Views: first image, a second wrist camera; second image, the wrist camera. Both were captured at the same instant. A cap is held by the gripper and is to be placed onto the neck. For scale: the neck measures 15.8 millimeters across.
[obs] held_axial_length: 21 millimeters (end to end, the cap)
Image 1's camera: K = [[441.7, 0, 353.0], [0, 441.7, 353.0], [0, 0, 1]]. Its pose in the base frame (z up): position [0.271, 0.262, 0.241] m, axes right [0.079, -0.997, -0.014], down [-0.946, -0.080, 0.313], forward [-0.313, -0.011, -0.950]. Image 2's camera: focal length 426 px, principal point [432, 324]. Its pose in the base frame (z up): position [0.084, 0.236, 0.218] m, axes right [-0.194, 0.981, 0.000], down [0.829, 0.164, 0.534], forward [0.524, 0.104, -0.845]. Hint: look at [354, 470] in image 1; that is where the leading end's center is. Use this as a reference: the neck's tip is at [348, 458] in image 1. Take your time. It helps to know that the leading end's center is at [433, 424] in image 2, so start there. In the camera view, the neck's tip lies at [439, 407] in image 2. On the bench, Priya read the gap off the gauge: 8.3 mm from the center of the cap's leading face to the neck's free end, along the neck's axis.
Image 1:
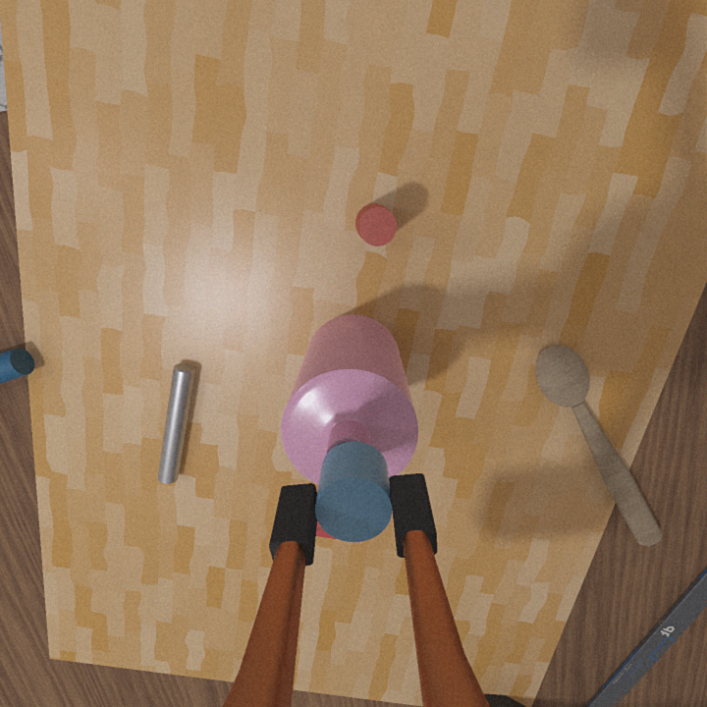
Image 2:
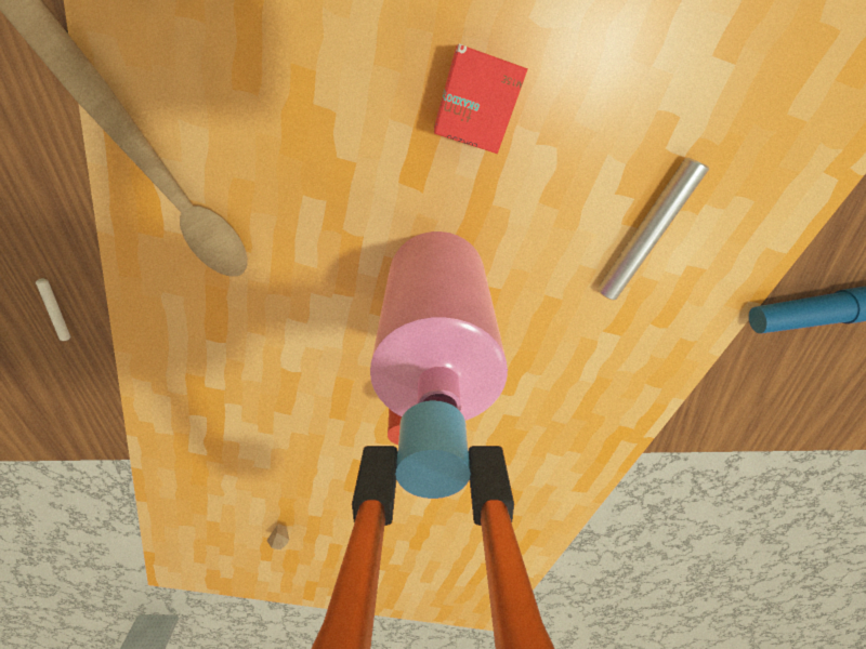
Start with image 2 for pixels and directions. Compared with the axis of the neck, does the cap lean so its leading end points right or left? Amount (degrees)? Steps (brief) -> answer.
Leading end at [433, 424]
20 mm back along its center line: [433, 473]
If it were straight, that would be at [433, 473]
The difference has a component of 0.0 px left
At about 3.34 px/mm, that's 0.0 / 3.34 = 0.0 mm
Its rear end leans asin(0.0 / 20) = 0° that way
Final answer: 0°
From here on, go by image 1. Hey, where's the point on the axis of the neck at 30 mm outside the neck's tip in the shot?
[345, 514]
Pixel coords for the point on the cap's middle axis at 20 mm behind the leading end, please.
[353, 509]
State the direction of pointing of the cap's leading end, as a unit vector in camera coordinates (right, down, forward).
[0.01, -0.31, 0.95]
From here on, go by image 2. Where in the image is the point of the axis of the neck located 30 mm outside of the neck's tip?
[440, 478]
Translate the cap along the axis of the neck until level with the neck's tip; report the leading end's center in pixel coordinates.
[433, 407]
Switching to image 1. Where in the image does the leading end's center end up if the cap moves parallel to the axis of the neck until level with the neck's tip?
[354, 457]
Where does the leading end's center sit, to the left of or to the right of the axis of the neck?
Right
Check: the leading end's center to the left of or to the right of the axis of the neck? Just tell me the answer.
Right
